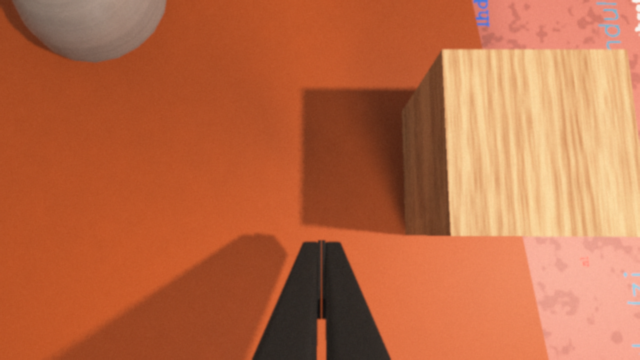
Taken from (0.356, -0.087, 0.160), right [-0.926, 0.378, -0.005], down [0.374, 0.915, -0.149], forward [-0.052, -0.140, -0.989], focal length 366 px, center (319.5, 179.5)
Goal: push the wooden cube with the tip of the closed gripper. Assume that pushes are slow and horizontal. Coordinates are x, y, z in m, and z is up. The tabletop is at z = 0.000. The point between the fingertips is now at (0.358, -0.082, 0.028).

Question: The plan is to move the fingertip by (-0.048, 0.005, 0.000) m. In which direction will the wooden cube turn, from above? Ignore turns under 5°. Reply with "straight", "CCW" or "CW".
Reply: CCW

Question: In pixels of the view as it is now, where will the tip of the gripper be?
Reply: (451, 212)

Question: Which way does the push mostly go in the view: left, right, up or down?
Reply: right

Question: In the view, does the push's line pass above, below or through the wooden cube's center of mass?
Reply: Below it

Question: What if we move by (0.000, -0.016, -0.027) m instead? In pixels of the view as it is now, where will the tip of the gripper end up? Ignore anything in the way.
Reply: (307, 213)

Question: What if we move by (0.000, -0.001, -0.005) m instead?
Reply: (320, 246)
